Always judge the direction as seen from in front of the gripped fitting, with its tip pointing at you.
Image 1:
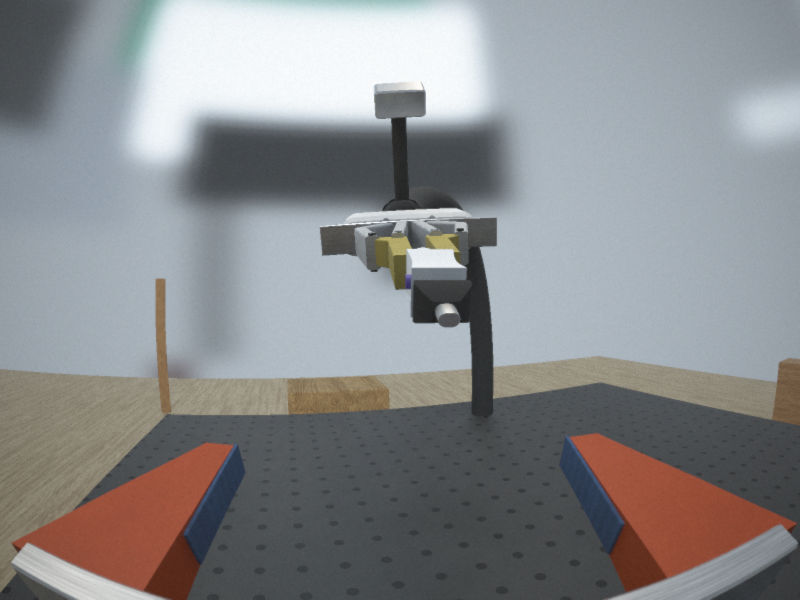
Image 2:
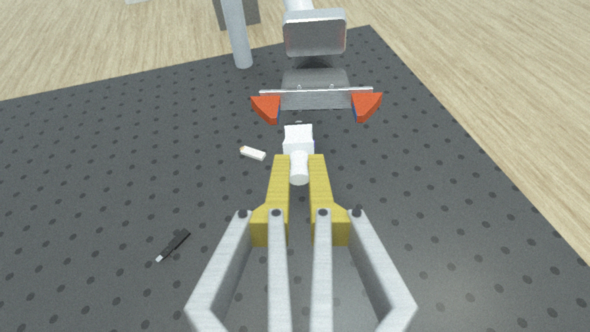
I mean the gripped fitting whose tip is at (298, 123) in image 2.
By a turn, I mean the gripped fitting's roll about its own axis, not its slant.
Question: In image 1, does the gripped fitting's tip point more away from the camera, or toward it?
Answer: toward

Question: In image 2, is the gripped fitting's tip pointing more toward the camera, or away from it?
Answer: away
